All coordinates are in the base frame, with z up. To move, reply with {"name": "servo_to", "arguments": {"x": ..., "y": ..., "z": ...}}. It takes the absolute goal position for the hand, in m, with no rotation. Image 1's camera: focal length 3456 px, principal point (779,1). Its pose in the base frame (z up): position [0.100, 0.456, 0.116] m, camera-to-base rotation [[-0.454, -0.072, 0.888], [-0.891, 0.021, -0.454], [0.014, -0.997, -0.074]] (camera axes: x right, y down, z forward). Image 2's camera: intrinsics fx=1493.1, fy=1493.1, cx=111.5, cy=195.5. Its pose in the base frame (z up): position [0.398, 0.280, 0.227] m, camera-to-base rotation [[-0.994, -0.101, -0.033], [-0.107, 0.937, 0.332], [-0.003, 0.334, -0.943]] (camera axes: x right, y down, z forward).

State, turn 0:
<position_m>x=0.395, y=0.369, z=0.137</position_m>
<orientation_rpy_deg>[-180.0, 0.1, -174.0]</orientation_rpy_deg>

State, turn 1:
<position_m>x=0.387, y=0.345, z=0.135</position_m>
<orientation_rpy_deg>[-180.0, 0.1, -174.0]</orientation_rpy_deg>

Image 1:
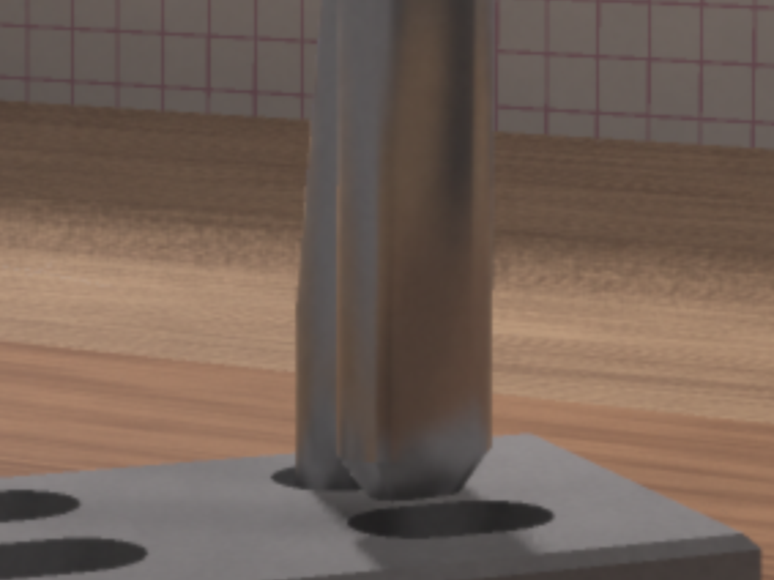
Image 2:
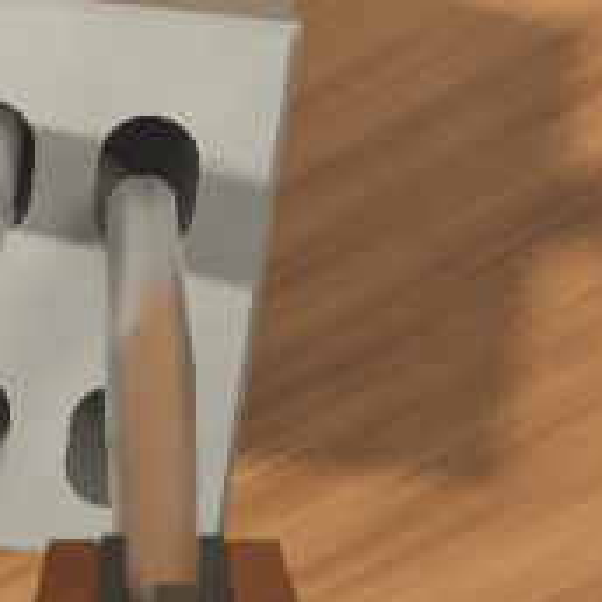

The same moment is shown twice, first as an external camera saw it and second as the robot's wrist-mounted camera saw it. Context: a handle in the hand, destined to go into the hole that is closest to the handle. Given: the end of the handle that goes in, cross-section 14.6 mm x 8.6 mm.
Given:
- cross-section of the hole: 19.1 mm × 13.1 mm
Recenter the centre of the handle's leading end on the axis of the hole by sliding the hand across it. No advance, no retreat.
{"name": "servo_to", "arguments": {"x": 0.387, "y": 0.341, "z": 0.135}}

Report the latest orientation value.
[-180.0, 0.1, -174.0]
